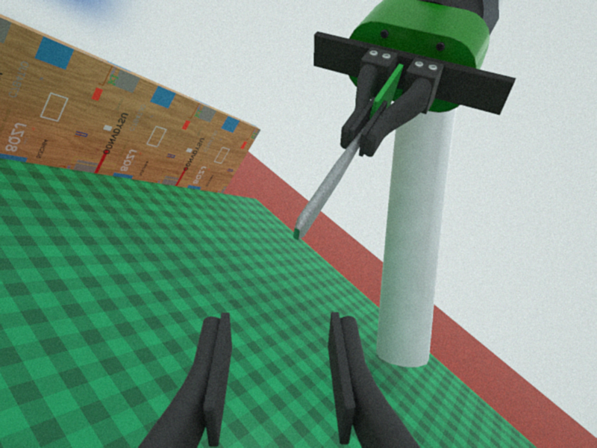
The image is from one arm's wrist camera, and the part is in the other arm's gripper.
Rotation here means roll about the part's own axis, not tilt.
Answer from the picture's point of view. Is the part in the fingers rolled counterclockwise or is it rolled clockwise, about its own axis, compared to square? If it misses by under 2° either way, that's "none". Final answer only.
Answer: clockwise
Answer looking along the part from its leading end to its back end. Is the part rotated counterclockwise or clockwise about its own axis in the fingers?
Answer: clockwise
